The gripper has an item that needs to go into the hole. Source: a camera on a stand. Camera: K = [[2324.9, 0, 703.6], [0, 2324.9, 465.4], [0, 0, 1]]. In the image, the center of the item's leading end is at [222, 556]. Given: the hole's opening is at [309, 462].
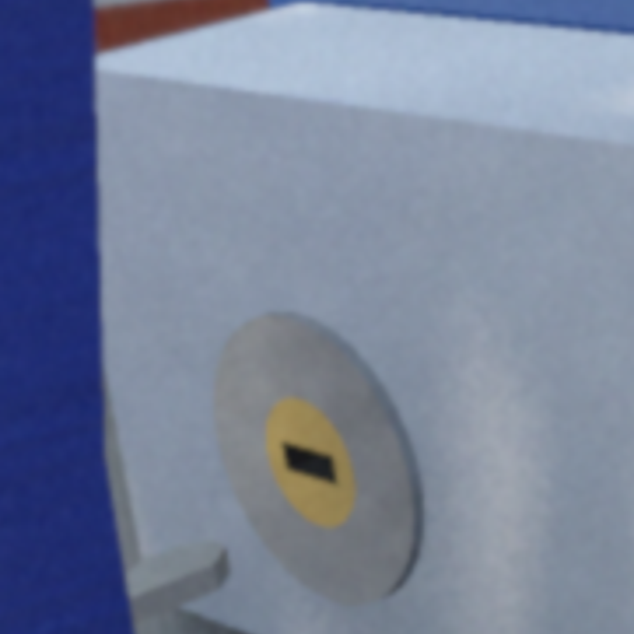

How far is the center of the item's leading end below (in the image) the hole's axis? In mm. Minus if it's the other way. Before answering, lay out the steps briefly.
Leading end at [222, 556], hole at [309, 462]
Gap along the axis ≈ 13.6 mm
Pushed straight in, it lands at [333, 506]
Its miss has a component of 49.1 px toward the bottom of the picture
Scale that way ≈ 10.19 px/mm
Offset = 49.1 / 10.19 = 4.8 mm
=> 4.8

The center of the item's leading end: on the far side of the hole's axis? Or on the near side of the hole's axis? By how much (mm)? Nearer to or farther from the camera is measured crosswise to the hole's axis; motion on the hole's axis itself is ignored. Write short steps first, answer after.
Leading end at [222, 556], hole at [309, 462]
Gap along the axis ≈ 13.6 mm
Pushed straight in, it lands at [333, 506]
Its miss has a component of 3.5 px to the near side
Scale that way ≈ 5.65 px/mm
Offset = 3.5 / 5.65 = 0.6 mm
=> 0.6 mm to the near side

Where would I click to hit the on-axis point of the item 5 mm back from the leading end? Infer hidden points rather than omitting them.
[176, 574]

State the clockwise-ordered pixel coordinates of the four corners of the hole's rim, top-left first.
[282, 440], [333, 455], [338, 485], [286, 469]

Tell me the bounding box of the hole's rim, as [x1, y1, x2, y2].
[282, 440, 338, 485]

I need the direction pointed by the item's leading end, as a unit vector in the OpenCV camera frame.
[0.73, -0.32, 0.60]

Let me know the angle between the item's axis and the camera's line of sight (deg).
64

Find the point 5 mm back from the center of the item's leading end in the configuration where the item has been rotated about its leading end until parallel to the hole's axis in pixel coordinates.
[178, 575]

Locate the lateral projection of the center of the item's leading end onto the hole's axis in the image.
[197, 511]
